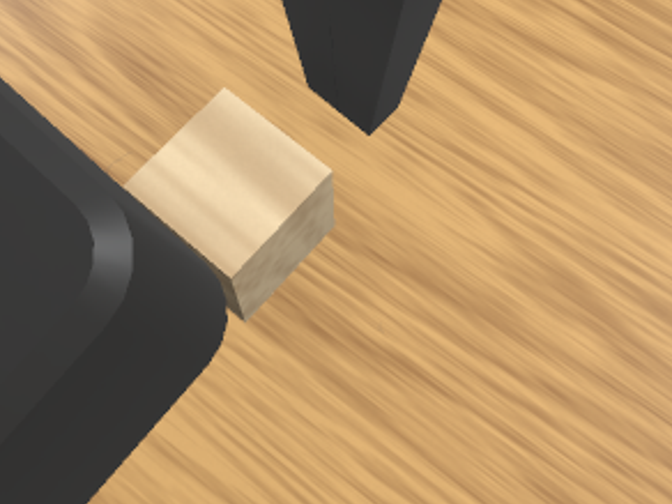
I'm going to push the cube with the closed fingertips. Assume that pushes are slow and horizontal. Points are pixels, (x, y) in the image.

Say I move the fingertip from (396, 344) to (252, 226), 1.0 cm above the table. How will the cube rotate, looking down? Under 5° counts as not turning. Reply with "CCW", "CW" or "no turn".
no turn
